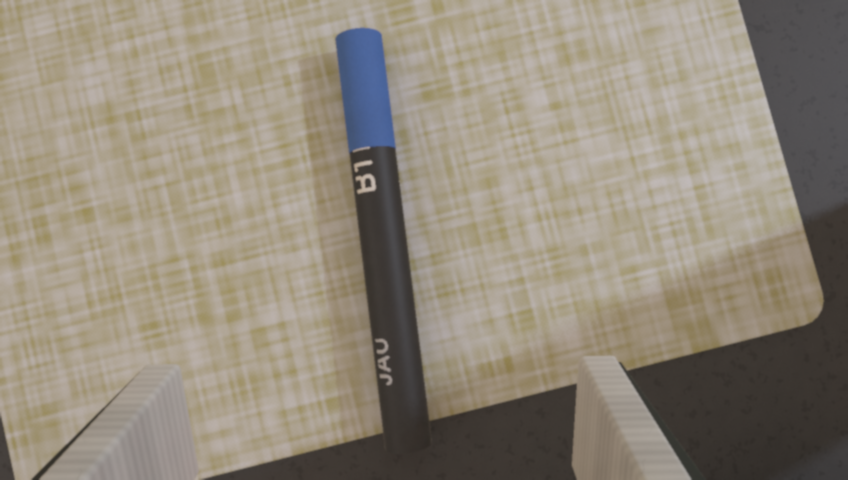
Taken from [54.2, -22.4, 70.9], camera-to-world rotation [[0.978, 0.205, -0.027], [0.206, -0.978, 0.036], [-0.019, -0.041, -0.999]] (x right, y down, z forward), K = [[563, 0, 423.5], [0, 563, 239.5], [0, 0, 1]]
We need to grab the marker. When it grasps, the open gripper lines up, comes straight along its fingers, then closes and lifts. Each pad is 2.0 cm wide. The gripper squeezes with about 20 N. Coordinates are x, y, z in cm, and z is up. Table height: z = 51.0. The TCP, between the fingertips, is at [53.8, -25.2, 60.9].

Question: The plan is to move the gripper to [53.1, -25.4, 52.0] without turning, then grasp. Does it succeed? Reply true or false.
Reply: true
